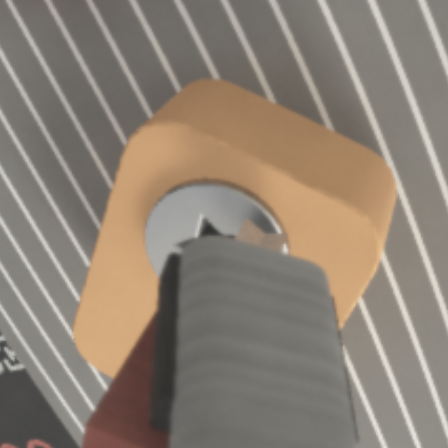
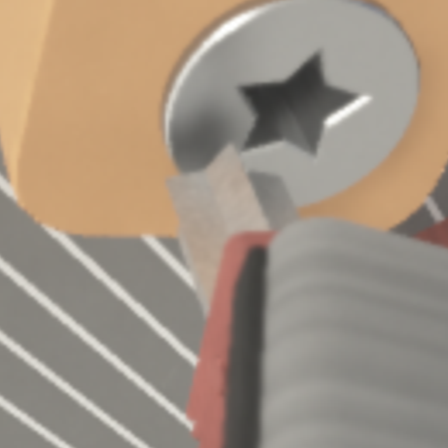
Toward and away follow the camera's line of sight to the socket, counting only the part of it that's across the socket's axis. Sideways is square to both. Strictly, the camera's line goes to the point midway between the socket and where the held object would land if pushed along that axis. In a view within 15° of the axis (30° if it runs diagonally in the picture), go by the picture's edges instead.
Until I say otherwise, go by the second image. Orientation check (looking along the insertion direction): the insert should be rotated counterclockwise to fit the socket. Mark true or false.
False
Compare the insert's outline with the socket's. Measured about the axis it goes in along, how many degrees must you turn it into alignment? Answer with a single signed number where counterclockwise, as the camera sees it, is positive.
-6 degrees
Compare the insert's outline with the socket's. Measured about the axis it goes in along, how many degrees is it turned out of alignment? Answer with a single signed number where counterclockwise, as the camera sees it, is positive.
+6 degrees
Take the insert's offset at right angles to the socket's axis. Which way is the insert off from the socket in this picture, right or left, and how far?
Left, 11.6 mm
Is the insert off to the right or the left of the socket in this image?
The left
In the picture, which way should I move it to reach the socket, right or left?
right
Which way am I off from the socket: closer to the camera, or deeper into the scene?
Deeper into the scene.
